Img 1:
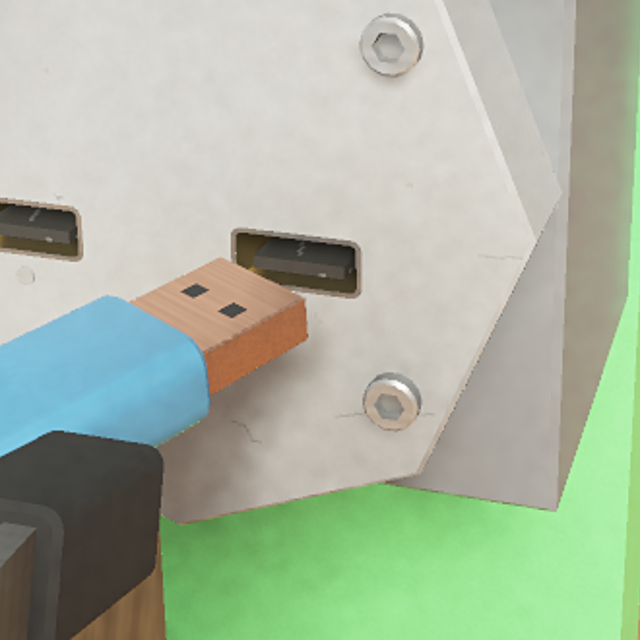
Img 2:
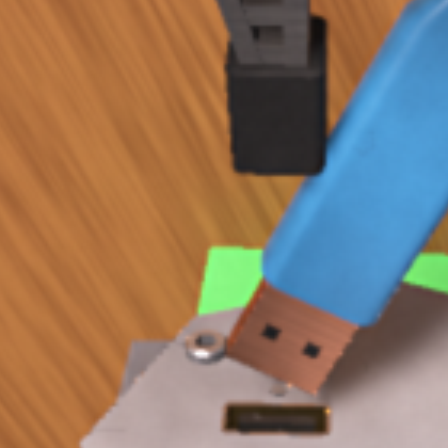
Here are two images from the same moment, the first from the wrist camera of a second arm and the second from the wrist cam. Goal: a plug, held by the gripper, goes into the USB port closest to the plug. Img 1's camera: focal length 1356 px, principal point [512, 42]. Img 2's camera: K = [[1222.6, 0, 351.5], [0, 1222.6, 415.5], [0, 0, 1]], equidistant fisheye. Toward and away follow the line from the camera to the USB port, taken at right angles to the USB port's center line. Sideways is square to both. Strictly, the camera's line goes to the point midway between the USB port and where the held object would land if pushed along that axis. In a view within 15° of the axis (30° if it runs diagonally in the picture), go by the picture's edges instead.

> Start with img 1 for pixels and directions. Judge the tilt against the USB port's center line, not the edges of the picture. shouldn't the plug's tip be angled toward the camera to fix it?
no

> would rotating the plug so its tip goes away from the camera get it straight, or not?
yes

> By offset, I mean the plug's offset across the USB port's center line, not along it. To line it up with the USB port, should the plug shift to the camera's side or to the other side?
the other side

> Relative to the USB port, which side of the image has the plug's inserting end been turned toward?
Right

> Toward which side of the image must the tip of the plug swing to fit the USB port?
Left

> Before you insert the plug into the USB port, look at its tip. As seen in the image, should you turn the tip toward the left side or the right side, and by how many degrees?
The left side, 18 degrees
